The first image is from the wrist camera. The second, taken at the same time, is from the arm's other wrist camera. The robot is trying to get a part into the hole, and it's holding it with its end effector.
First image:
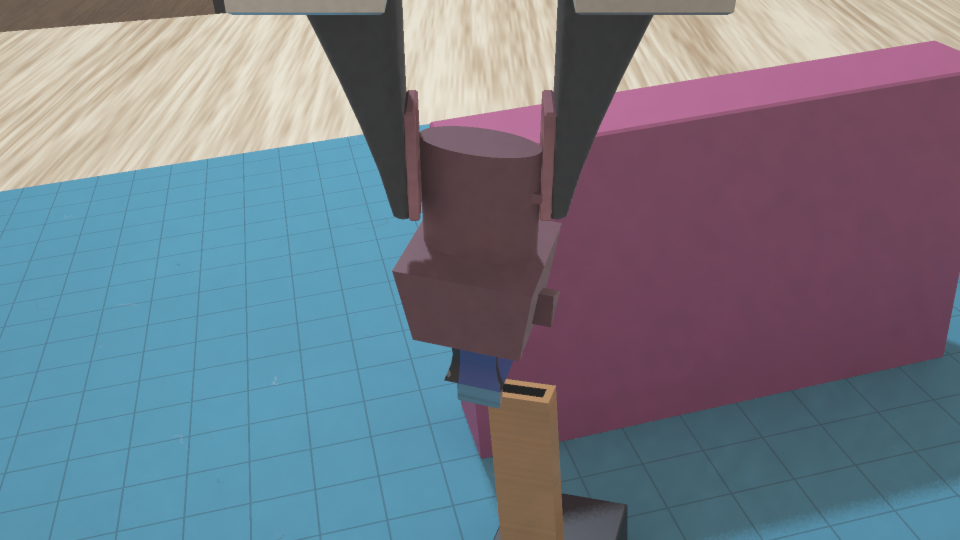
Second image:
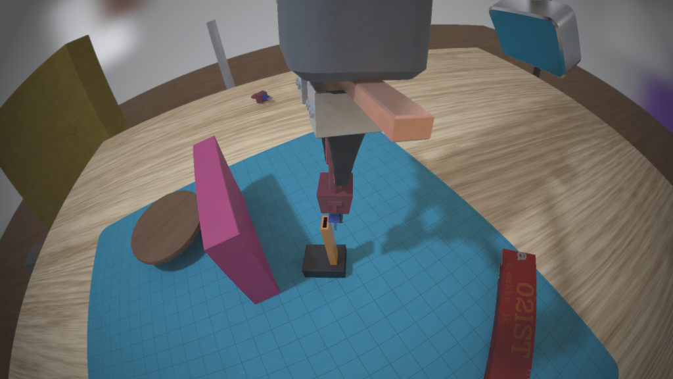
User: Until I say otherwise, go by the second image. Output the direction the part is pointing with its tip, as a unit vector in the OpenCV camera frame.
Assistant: [0.00, 0.79, 0.62]
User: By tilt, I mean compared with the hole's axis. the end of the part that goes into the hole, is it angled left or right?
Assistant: left
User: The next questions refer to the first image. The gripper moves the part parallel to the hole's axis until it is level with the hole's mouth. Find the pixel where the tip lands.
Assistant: (480, 412)
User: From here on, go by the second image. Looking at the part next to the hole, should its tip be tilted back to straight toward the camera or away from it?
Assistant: Its tip should be tilted back away from the camera.
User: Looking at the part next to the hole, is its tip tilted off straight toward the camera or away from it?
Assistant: Its tip is tilted off toward the camera.
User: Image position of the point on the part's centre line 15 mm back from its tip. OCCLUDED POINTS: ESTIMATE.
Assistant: (335, 207)
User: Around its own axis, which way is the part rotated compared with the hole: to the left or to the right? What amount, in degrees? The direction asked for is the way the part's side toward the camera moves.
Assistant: 2 deg right
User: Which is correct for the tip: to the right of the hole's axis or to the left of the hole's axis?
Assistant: right
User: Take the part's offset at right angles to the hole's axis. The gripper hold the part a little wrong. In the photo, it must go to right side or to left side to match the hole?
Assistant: Left side
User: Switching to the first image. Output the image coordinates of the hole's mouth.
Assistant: (521, 390)
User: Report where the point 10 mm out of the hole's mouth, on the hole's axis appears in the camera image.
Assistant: (517, 342)
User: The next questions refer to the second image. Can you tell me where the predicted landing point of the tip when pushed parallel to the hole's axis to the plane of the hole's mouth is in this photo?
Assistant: (336, 228)
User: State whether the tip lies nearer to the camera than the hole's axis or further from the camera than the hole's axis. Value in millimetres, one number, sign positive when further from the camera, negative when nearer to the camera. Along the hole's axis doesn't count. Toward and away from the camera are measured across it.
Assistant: -6.7
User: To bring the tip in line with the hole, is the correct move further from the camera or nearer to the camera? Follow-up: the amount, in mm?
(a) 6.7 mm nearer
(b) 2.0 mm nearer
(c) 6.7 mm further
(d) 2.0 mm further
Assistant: c
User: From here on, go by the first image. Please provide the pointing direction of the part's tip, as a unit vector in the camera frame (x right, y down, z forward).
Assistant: [0.00, 0.79, 0.62]
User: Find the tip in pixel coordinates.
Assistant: (479, 401)
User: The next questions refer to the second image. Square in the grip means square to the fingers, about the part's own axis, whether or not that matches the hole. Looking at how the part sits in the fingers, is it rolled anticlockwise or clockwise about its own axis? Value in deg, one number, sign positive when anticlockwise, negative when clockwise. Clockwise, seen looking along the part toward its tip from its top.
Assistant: -17
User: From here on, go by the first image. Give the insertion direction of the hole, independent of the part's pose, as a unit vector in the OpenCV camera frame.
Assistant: [0.08, 0.86, 0.50]
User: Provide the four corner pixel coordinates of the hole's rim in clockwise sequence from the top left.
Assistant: (500, 382), (546, 389), (543, 397), (496, 391)
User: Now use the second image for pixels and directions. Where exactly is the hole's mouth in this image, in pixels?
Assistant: (325, 222)
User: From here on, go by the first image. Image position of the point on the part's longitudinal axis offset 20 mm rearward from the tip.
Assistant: (479, 310)
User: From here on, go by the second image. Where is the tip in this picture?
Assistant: (335, 226)
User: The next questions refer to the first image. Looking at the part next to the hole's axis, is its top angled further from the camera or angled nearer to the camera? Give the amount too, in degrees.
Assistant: 8 deg nearer
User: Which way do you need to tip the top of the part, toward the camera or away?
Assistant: away
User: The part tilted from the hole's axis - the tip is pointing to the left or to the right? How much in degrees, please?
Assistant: 4 deg left
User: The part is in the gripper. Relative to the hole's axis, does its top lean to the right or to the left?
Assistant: right
